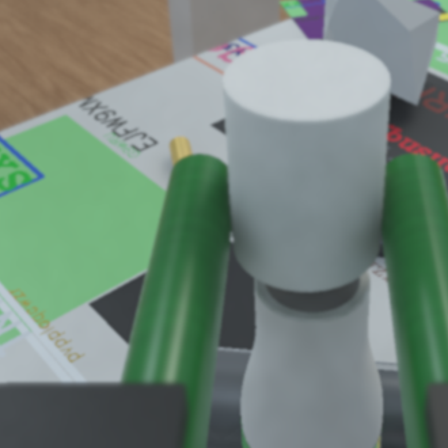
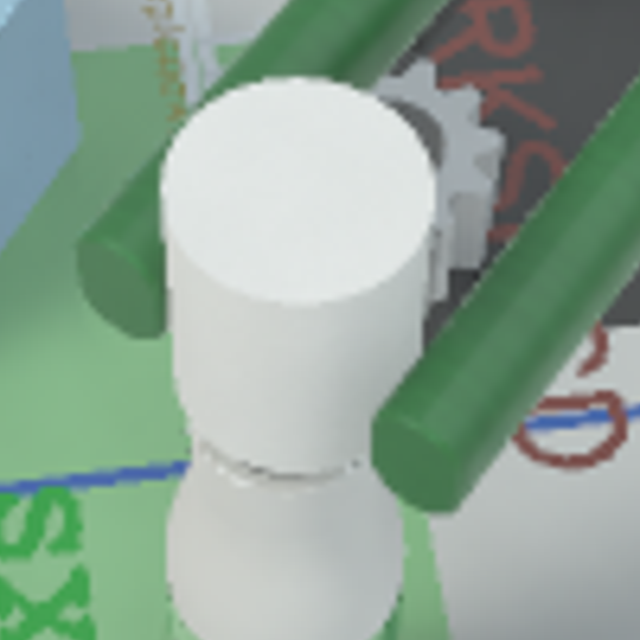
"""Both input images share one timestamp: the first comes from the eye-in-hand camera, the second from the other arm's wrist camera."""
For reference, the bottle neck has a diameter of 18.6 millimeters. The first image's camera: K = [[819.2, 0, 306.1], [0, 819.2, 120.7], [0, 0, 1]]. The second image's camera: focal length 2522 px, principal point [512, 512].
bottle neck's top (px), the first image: [312, 278]
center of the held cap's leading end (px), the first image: [306, 241]
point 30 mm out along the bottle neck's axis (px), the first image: [313, 118]
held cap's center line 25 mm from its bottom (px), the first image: [306, 102]
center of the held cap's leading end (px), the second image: [296, 368]
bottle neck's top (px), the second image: [286, 407]
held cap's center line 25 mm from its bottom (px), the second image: [298, 215]
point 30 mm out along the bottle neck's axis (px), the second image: [287, 230]
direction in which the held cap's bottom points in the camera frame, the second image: [-0.08, 0.47, 0.88]
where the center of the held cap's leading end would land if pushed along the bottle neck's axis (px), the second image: [295, 411]
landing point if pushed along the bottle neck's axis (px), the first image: [306, 278]
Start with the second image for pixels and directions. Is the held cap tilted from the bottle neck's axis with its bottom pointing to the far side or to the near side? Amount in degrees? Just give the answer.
0°
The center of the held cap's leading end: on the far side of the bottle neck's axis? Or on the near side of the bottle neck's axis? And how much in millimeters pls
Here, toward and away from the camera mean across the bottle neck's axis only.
0 mm
